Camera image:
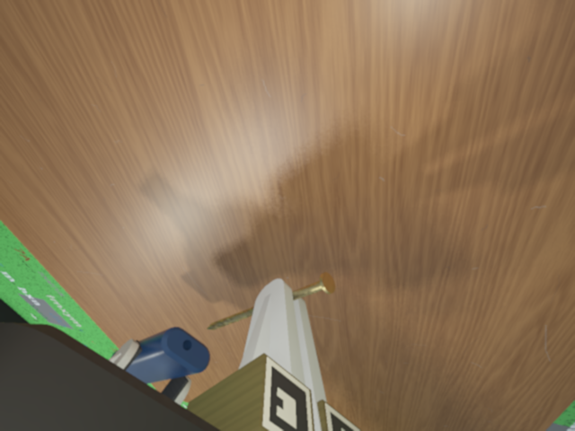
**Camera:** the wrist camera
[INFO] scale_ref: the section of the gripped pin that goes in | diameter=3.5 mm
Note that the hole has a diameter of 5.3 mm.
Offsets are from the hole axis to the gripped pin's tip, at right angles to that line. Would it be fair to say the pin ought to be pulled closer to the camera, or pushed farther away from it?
pushed
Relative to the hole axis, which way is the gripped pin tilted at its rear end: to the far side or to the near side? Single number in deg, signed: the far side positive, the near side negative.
2
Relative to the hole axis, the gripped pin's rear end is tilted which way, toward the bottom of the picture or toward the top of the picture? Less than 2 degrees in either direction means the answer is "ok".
ok
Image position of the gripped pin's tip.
(207,328)
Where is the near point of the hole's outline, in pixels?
(182,346)
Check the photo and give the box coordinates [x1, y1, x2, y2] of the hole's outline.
[182, 339, 191, 350]
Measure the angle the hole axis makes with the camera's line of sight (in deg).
29 degrees
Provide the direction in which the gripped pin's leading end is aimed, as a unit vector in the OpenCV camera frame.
[-0.72, 0.42, 0.55]
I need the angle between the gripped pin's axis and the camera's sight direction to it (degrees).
35 degrees
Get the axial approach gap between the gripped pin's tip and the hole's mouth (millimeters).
22.6 mm
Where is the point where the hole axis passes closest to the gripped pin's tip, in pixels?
(210,337)
